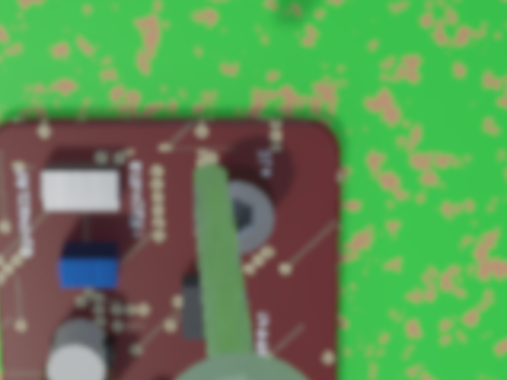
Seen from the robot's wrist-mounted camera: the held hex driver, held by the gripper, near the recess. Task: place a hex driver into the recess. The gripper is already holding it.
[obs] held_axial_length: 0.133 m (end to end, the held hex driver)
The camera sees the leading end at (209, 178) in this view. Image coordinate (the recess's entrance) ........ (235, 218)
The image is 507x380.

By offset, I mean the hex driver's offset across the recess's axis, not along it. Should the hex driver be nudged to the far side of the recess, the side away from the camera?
Yes
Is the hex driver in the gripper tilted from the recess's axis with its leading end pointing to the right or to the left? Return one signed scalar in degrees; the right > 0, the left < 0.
-3
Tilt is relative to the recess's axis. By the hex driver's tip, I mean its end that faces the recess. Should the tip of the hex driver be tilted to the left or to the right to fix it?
The tip should be tilted to the right.
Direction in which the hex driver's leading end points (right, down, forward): [-0.06, -0.43, 0.90]
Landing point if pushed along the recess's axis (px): (212, 143)
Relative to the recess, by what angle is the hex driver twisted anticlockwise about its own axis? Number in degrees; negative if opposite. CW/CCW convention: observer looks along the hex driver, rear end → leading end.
0
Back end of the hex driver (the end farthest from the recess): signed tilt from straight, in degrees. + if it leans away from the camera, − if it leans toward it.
-6°
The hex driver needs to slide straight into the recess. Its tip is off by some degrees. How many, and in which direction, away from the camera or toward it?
6 degrees, away from the camera.
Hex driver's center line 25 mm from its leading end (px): (217, 245)
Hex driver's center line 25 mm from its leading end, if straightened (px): (202, 266)
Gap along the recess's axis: 11.6 mm
